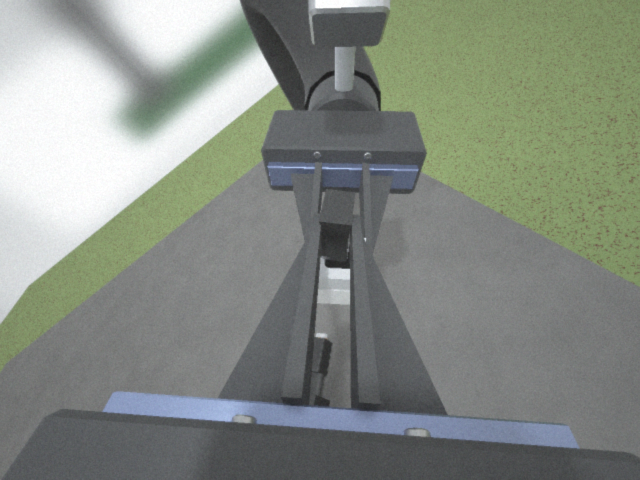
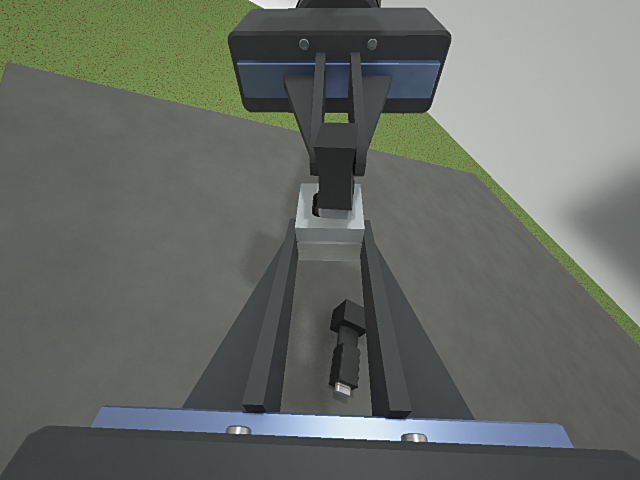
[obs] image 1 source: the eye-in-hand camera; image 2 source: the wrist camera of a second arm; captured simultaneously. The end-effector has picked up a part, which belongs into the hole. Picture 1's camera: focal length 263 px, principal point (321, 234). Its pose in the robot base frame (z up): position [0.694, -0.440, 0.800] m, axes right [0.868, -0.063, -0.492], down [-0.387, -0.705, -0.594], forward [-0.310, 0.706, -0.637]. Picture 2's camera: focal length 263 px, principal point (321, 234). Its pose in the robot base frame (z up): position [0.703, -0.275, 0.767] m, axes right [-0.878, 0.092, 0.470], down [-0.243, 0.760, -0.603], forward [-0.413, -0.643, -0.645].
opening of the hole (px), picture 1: (339, 256)
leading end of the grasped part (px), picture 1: (334, 249)
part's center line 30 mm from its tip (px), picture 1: (337, 208)
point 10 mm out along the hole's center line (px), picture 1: (340, 243)
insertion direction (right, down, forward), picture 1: [0.01, 0.71, 0.71]
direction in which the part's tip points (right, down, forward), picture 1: [0.00, 0.63, 0.78]
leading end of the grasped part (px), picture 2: (336, 208)
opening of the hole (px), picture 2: (330, 204)
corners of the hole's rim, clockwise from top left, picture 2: (313, 192), (347, 192), (348, 217), (311, 216)
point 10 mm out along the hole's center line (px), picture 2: (330, 185)
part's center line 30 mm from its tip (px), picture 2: (337, 137)
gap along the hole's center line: 0.9 mm
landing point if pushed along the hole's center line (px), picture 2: (336, 210)
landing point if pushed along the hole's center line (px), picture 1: (334, 251)

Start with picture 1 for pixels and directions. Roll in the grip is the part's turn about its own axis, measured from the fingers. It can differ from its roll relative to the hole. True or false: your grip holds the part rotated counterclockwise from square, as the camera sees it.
False

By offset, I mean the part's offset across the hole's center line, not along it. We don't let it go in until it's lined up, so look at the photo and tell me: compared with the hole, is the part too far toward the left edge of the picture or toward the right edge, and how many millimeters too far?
Toward the left edge, 2.7 mm

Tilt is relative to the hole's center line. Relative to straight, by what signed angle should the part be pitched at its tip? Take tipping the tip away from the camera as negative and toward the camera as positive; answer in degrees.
+6°

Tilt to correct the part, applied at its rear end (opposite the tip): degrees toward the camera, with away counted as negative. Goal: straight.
-6°

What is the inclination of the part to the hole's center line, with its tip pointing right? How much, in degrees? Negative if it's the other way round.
-1

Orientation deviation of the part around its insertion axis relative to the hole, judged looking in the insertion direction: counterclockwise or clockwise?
clockwise

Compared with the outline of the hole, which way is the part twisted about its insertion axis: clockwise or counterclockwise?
It's twisted clockwise.

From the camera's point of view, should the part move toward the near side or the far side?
Toward the near side.

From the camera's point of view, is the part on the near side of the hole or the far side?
The far side.
